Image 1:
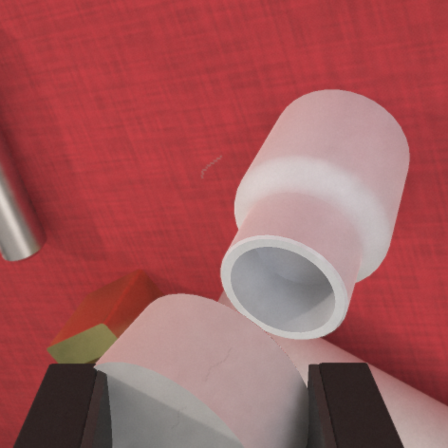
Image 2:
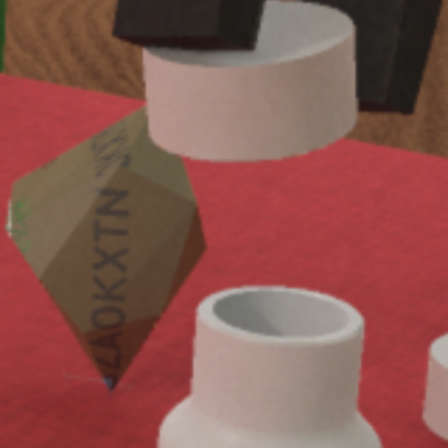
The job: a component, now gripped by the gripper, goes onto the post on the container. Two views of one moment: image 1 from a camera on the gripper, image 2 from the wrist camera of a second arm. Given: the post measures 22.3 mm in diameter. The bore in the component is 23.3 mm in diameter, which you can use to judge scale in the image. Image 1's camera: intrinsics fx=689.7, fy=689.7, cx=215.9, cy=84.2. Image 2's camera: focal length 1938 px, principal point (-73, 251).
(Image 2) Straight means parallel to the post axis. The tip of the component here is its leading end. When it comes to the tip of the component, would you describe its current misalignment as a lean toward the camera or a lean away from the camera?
Away
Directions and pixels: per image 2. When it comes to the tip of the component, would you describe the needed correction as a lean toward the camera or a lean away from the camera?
Toward
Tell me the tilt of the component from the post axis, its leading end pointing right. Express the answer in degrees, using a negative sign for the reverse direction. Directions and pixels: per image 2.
+7
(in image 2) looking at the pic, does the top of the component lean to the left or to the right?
left
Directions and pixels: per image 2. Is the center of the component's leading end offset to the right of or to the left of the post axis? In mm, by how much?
5.7 mm left
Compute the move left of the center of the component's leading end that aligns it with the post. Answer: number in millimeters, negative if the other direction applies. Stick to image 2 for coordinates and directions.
-5.7
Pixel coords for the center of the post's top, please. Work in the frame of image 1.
(281, 290)
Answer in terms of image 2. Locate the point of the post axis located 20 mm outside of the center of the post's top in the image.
(292, 170)
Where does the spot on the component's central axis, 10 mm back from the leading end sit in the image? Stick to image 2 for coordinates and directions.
(247, 53)
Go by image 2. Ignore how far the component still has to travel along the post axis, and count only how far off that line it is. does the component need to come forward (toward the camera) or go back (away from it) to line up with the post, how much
forward, 3.8 mm
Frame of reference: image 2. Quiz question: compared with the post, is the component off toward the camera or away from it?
Away from it
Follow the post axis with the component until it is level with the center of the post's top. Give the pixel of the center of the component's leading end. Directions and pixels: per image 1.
(274, 258)
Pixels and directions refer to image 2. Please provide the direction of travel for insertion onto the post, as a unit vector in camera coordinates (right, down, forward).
[-0.02, 0.95, 0.32]
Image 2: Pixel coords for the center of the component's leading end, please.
(252, 125)
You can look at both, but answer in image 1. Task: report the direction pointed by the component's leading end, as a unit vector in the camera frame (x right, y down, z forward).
[0.51, -0.40, 0.76]
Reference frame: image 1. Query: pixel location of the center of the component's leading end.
(221, 376)
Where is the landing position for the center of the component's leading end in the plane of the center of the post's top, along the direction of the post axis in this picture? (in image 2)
(238, 300)
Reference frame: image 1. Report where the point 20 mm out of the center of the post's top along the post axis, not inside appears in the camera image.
(242, 385)
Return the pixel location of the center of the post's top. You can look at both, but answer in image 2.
(280, 313)
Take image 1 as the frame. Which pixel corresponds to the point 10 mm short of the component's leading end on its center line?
(180, 435)
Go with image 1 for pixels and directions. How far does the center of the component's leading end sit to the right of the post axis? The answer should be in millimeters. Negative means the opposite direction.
-3.1
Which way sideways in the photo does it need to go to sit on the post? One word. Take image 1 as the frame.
right
